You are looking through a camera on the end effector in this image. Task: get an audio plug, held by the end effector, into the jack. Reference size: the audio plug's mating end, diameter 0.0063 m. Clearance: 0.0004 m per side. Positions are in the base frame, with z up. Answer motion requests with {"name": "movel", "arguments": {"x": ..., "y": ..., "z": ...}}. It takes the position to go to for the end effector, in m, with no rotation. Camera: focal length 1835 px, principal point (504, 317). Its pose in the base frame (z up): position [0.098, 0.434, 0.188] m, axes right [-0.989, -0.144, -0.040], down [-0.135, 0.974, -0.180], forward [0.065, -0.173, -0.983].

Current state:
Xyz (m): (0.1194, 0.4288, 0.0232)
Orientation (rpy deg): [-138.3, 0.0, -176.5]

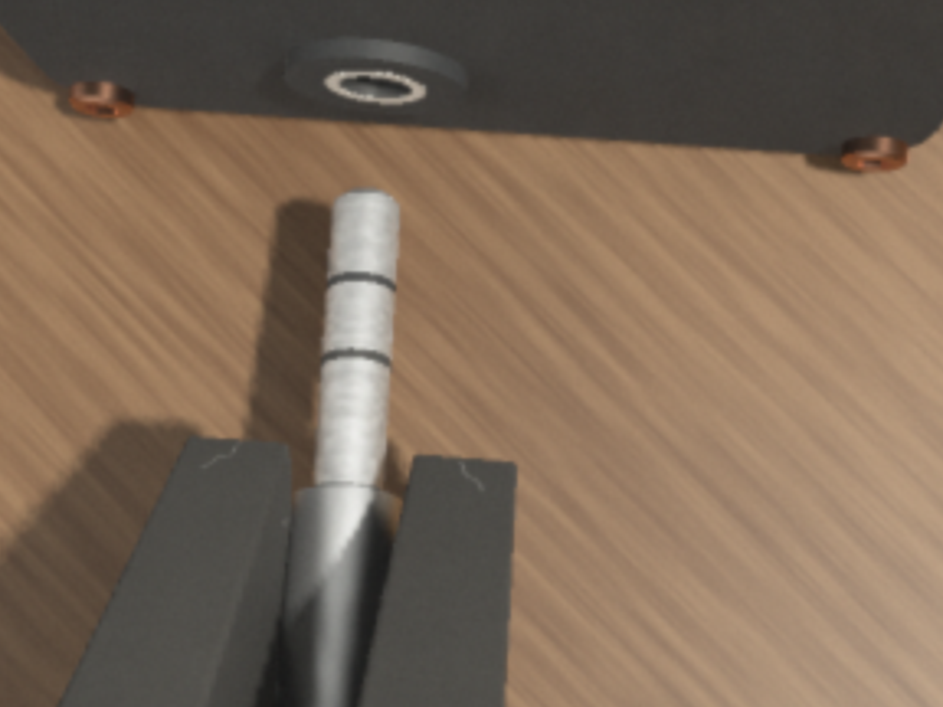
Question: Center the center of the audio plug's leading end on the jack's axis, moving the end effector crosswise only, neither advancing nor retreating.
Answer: {"name": "movel", "arguments": {"x": 0.1193, "y": 0.4288, "z": 0.0258}}
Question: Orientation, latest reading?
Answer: [-138.3, 0.0, -176.5]
